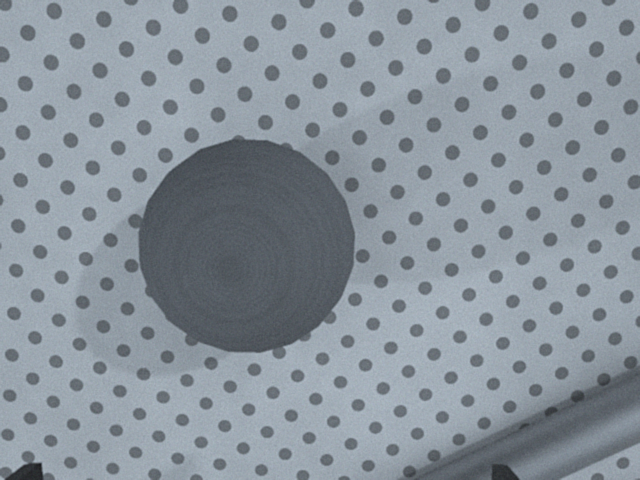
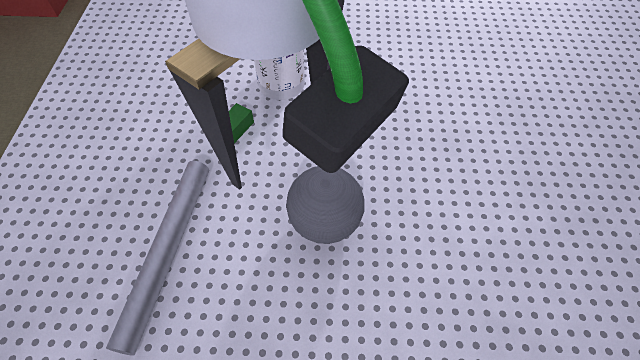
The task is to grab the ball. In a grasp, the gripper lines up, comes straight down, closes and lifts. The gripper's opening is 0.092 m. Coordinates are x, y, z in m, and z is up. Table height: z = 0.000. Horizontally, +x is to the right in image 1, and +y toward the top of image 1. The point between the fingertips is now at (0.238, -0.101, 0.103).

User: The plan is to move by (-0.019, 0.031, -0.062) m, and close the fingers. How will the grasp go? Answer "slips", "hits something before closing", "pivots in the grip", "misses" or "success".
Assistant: success
